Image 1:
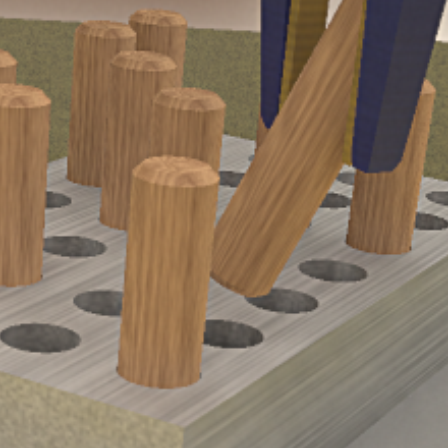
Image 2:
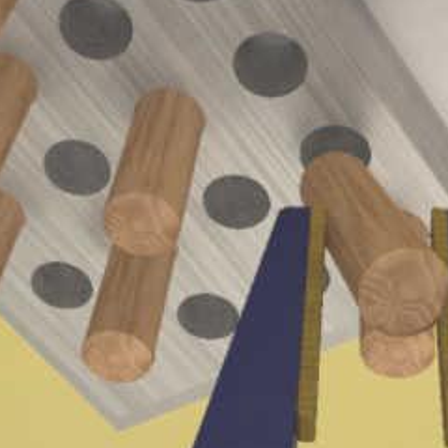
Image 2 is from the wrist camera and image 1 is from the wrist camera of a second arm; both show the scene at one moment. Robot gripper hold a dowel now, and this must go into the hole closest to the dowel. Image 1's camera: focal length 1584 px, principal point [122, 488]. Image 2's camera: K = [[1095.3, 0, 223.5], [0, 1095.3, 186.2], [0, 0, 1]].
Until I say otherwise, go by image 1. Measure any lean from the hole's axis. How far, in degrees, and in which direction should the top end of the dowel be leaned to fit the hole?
23° to the left
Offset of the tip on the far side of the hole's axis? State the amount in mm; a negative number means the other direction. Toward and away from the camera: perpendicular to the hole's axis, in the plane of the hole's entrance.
0.1
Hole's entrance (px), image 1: [224, 333]
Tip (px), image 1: [230, 280]
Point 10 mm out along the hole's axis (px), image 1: [230, 275]
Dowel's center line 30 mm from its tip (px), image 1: [325, 114]
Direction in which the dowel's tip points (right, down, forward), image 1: [-0.45, 0.78, 0.42]
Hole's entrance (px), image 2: [335, 155]
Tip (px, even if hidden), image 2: [333, 184]
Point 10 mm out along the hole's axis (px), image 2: [333, 188]
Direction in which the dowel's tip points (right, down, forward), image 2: [-0.09, -0.29, 0.95]
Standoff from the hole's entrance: 9.1 mm
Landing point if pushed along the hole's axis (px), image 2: [335, 154]
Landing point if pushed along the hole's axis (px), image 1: [224, 333]
